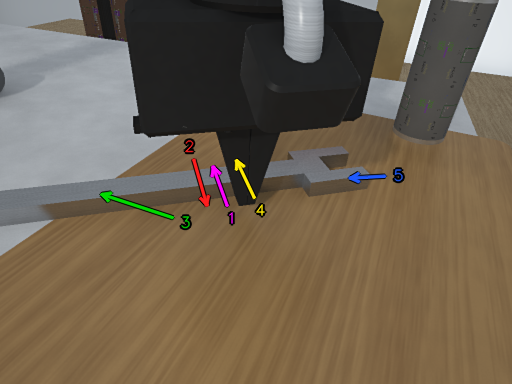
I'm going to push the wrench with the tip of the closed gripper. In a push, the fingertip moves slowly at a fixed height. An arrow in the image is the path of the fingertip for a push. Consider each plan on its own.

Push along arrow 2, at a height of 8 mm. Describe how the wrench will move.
It slides, and turns counterclockwise by about 15° (seen from above).

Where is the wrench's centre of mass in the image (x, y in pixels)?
[212, 183]

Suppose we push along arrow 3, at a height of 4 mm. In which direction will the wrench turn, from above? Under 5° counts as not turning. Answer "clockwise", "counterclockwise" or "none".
clockwise
